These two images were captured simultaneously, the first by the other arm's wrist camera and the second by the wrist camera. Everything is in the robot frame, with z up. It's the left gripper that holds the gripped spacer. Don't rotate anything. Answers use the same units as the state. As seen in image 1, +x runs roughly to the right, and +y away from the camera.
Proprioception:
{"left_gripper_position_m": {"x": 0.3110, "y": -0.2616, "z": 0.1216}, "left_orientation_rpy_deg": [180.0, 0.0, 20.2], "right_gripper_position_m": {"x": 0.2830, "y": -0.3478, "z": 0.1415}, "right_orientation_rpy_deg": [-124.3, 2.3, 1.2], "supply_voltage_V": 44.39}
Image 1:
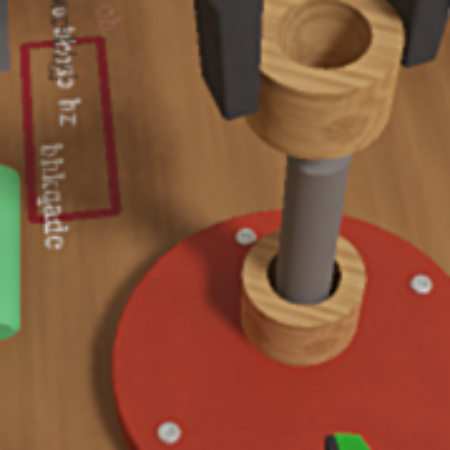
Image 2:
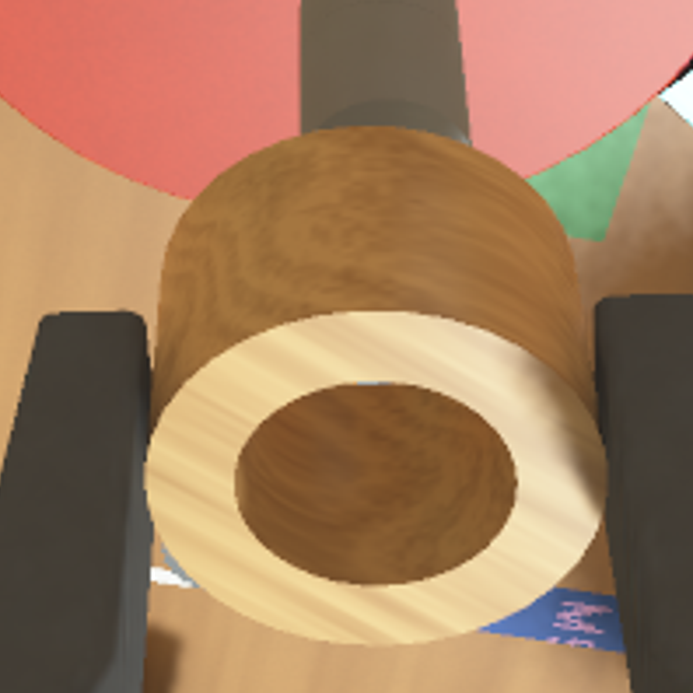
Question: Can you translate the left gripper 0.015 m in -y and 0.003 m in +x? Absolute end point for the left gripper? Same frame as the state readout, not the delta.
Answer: {"x": 0.3140, "y": -0.2766, "z": 0.1216}

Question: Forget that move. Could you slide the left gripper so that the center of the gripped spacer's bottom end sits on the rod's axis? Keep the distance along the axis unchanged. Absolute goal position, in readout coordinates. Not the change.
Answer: {"x": 0.3128, "y": -0.2616, "z": 0.1216}
